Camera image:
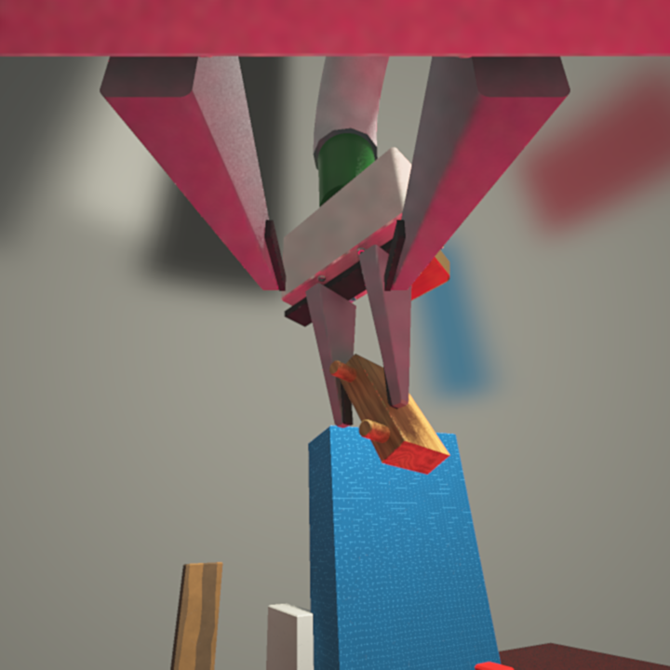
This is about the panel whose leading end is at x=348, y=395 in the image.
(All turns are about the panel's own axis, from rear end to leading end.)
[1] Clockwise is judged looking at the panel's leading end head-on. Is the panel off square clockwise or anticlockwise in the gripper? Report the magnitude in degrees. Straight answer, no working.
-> anticlockwise, 24°
